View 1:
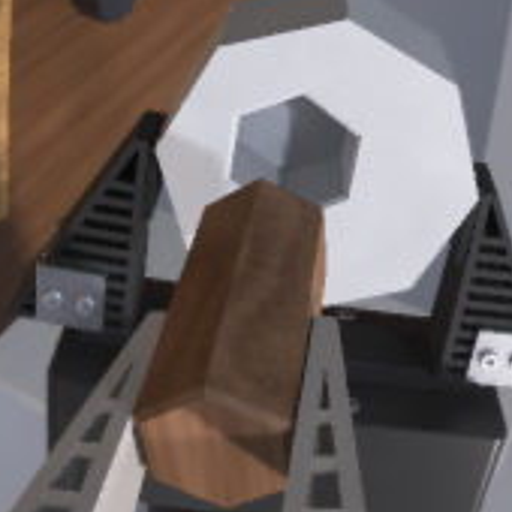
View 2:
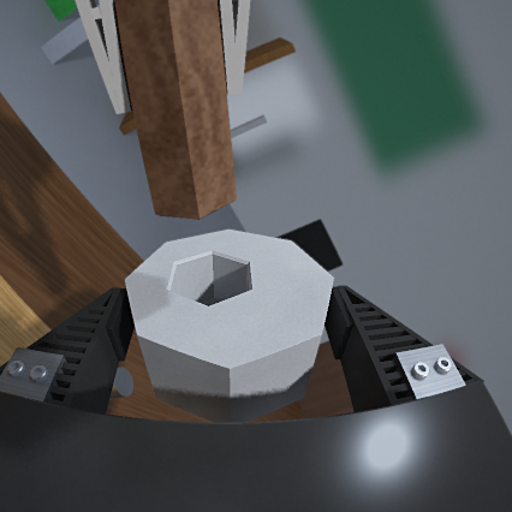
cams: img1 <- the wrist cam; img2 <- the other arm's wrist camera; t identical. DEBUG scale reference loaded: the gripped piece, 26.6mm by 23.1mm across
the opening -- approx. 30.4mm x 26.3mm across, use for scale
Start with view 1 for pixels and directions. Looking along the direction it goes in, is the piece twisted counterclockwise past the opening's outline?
Yes.
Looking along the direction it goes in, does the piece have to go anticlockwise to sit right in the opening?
No
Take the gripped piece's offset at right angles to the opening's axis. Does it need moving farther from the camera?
No.
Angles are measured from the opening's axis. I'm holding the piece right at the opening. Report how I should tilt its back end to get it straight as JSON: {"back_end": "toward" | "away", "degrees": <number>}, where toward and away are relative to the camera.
{"back_end": "toward", "degrees": 5}
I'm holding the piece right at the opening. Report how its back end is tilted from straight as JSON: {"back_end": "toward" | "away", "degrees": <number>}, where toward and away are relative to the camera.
{"back_end": "away", "degrees": 5}
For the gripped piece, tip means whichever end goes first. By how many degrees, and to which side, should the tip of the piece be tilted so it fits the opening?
5° to the left
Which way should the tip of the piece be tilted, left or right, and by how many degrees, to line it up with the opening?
Left, 5 degrees
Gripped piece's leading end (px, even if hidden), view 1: (267, 232)
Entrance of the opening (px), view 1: (291, 158)
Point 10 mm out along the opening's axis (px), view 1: (290, 178)
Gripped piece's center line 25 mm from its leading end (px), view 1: (248, 312)
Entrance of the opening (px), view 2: (210, 275)
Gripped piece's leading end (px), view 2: (193, 199)
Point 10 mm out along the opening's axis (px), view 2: (209, 250)
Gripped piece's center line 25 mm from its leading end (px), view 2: (181, 117)
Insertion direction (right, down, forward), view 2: [0.02, 0.89, 0.46]
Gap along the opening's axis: 29.6 mm
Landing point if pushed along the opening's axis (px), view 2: (199, 279)
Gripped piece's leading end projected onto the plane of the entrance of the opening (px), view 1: (273, 167)
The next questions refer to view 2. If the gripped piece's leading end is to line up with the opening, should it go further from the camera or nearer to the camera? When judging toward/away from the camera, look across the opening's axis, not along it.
Further
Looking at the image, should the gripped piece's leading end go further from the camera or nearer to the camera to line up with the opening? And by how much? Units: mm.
Further, 2.4 mm
